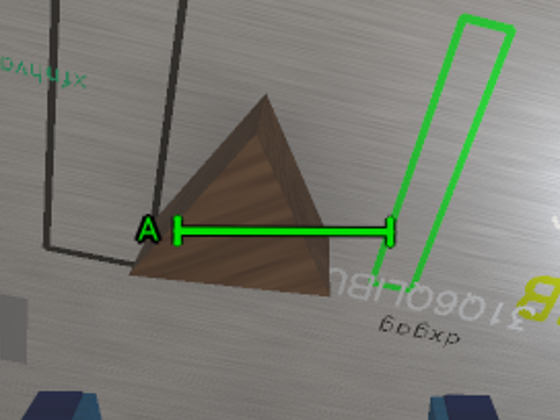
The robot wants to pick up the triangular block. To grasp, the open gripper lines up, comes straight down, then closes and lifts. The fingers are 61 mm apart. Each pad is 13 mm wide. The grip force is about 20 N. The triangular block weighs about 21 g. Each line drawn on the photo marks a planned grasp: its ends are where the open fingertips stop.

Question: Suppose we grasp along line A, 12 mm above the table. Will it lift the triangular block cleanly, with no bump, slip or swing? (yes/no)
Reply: no
